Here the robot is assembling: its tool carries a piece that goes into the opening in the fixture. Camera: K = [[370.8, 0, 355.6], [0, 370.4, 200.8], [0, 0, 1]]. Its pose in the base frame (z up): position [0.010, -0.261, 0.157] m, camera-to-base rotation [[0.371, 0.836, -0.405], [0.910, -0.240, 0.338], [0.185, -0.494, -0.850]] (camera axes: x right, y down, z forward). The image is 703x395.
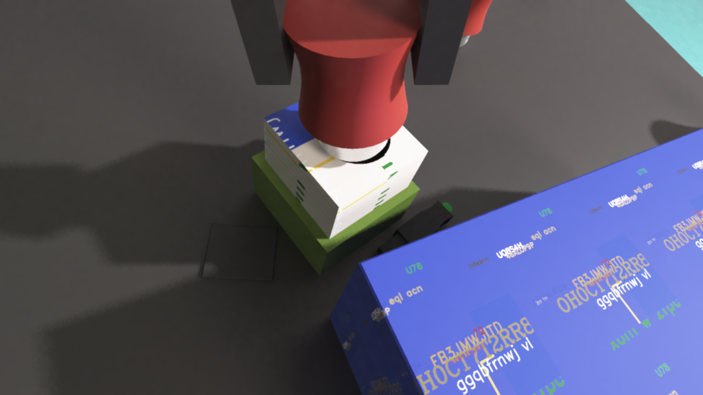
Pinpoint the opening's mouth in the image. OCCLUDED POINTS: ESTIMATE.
[355, 134]
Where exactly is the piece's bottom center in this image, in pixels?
[353, 134]
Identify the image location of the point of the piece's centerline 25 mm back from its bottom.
[352, 85]
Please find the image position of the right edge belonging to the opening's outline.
[390, 144]
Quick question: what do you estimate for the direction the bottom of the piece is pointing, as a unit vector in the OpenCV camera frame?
[0.00, 0.50, 0.87]
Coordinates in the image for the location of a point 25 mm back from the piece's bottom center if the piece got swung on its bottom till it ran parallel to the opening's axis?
[366, 86]
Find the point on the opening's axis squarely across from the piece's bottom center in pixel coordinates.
[357, 126]
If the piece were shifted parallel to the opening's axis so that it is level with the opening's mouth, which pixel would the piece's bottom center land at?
[351, 141]
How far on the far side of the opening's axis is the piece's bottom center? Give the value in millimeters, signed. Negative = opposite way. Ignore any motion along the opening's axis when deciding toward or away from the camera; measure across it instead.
-4.4
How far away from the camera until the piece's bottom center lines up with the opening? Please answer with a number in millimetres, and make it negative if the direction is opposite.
4.4
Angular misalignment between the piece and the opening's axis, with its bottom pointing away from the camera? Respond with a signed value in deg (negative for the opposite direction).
2.5
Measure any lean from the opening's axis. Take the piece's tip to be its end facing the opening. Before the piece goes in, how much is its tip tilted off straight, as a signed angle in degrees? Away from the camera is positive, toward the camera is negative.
+2.5°
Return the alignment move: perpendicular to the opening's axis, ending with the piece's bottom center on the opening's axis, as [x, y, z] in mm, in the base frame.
[-3.3, 3.0, 0.0]
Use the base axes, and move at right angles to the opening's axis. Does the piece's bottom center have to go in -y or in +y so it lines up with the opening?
+y
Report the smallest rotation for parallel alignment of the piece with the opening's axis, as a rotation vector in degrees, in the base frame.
[-10, 4, 0]
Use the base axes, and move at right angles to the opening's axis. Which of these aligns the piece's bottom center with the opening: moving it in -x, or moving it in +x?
-x
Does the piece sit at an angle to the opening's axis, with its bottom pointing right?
yes
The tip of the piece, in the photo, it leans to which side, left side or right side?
right
